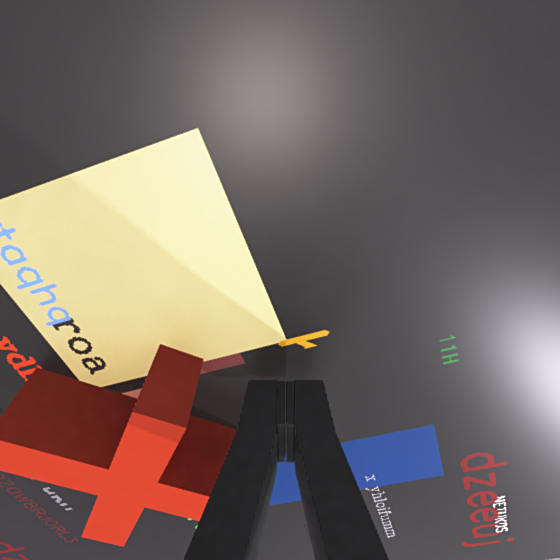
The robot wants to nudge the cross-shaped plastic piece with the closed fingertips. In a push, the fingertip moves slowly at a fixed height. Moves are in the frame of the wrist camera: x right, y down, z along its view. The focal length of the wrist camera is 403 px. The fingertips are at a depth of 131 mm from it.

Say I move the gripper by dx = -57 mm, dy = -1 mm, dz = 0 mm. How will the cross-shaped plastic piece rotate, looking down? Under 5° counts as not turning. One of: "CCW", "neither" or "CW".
CCW

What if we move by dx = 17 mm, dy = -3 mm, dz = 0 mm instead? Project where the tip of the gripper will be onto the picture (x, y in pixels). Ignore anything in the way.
(338, 390)
